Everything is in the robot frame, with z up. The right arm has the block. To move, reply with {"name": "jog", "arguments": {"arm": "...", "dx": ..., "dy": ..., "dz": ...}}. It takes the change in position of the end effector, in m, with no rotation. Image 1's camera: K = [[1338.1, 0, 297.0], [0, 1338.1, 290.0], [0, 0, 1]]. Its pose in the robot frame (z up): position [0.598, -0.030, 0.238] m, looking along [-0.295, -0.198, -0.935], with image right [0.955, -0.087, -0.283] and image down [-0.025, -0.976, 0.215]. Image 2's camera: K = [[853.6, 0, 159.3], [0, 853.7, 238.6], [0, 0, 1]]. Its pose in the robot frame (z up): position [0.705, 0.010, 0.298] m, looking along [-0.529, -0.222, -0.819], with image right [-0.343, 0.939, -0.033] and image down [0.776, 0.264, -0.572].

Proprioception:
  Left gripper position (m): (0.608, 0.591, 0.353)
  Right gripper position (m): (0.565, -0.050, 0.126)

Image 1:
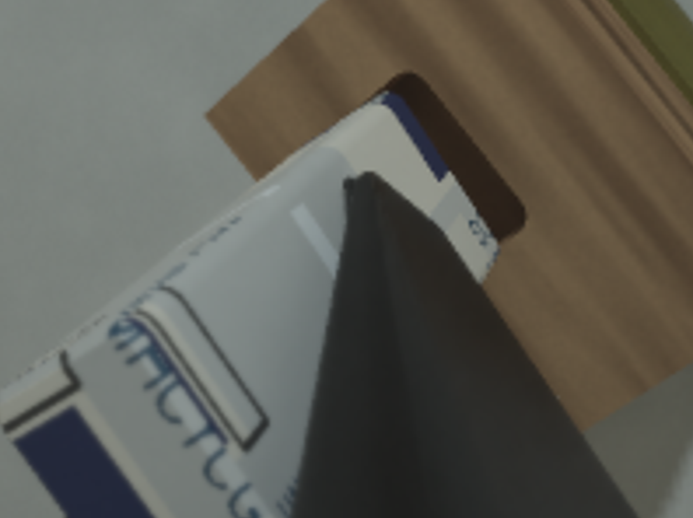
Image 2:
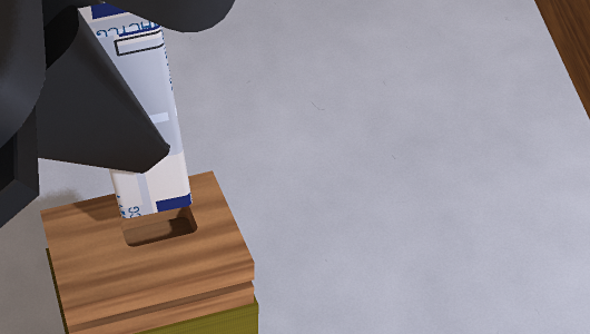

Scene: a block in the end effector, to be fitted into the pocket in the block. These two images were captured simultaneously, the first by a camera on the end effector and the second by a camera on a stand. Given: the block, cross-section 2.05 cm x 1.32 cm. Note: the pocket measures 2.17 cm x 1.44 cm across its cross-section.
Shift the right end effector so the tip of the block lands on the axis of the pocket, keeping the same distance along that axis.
{"name": "jog", "arguments": {"arm": "right", "dx": -0.001, "dy": 0.000, "dz": 0.000}}
